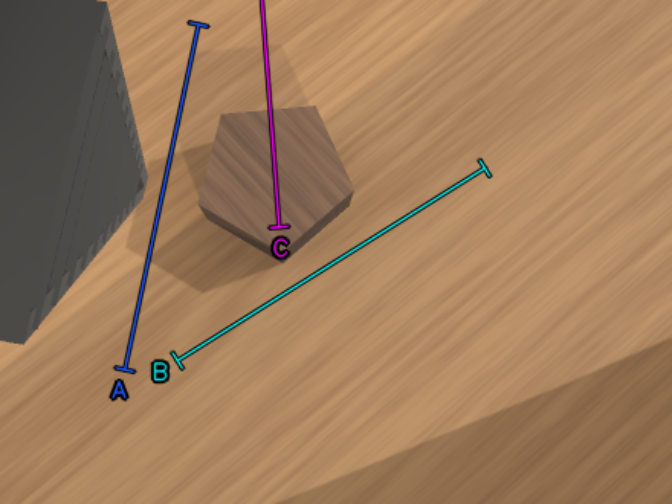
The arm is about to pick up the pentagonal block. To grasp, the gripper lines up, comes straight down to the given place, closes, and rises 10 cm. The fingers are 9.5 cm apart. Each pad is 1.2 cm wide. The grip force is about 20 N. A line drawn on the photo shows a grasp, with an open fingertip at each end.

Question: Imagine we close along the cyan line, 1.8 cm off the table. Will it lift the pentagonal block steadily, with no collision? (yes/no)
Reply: no
